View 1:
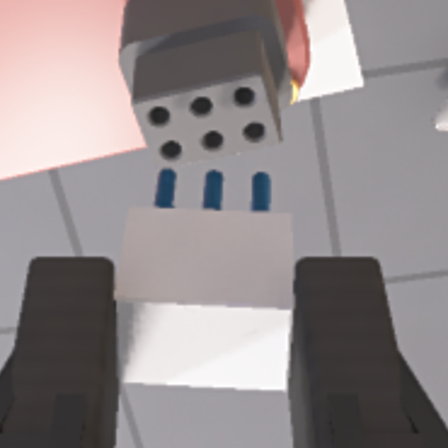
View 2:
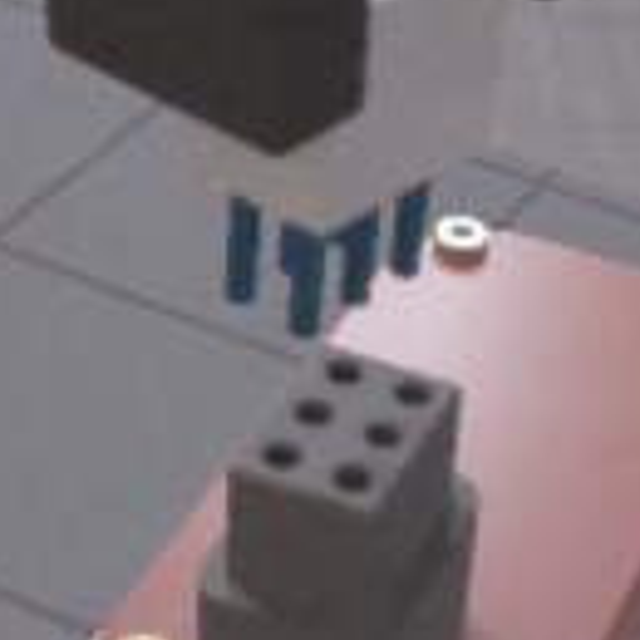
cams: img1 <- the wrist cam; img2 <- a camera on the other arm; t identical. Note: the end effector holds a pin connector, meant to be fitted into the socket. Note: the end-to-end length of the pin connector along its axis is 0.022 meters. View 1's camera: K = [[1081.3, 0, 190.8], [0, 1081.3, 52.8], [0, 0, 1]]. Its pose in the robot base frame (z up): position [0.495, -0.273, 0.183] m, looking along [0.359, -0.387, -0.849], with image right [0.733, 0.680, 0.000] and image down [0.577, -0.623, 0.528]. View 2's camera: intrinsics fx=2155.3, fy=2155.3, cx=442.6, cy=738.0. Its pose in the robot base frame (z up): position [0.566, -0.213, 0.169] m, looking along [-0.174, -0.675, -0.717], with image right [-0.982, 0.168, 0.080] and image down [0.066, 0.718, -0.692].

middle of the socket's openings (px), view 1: (207, 124)
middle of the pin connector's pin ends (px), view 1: (214, 195)
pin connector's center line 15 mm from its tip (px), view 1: (206, 293)
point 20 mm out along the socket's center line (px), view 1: (210, 240)
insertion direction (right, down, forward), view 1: [0.00, -0.53, 0.85]
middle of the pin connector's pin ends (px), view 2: (323, 283)
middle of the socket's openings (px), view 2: (348, 423)
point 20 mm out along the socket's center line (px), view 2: (365, 156)
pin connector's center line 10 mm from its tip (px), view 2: (336, 139)
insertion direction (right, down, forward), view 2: [-0.08, 0.69, 0.72]
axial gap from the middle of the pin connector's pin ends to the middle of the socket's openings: 10 mm
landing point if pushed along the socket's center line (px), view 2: (317, 412)
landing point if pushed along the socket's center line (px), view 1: (212, 139)
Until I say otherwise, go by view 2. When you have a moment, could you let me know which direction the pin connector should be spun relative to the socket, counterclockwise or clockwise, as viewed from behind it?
Counterclockwise
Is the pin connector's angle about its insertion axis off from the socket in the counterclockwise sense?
No.
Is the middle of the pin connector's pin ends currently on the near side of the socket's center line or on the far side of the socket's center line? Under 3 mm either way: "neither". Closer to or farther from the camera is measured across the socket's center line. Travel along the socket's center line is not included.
neither
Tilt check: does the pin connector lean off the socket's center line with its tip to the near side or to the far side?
near side
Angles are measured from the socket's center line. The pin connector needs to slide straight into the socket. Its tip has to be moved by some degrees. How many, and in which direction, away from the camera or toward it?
3 degrees, away from the camera.
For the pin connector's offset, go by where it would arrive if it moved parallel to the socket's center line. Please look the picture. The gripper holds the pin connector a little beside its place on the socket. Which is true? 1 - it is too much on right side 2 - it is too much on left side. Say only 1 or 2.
2
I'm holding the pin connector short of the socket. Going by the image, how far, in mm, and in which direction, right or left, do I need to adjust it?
2 mm, right
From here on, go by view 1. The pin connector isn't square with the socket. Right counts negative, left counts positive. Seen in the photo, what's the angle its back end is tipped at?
4°
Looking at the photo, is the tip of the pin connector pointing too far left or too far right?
It's pointing too far right.
